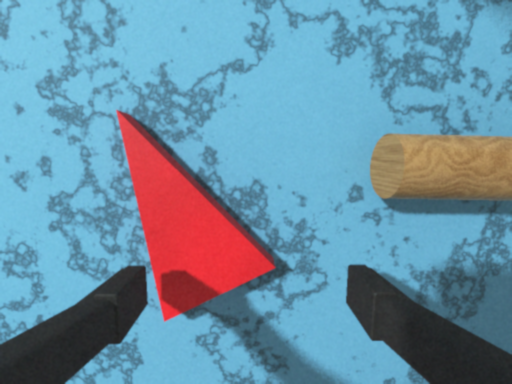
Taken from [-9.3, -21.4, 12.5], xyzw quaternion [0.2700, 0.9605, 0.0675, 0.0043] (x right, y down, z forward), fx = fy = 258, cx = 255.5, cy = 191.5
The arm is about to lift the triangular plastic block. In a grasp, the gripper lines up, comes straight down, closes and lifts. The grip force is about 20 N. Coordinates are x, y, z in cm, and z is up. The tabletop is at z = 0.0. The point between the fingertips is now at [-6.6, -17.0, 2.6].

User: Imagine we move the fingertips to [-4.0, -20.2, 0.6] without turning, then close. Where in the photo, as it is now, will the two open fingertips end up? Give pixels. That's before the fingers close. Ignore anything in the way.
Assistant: [78, 238] and [251, 238]

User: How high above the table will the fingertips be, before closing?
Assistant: 0.6 cm

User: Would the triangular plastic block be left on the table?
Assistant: Yes.

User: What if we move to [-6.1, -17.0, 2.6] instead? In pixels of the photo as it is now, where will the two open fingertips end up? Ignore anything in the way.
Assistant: [136, 291] and [335, 290]

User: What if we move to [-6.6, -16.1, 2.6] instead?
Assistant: [160, 303] and [356, 301]
